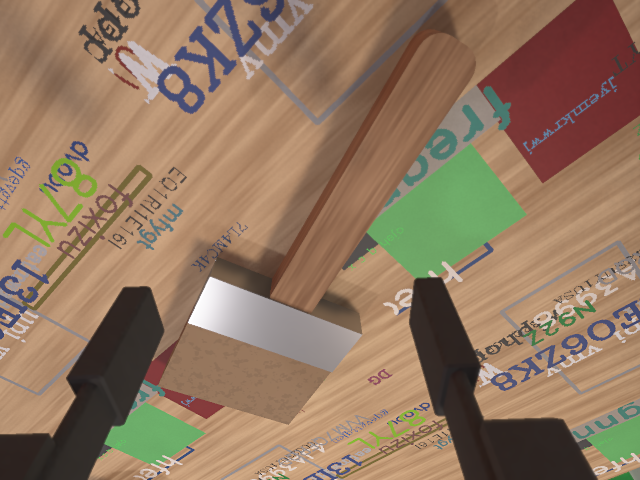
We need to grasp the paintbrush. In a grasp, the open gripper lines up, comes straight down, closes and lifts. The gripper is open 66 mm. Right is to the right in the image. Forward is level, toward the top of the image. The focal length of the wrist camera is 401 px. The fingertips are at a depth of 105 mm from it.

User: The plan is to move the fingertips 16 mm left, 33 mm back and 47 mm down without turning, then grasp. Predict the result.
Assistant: It's held firmly, and lifts cleanly.
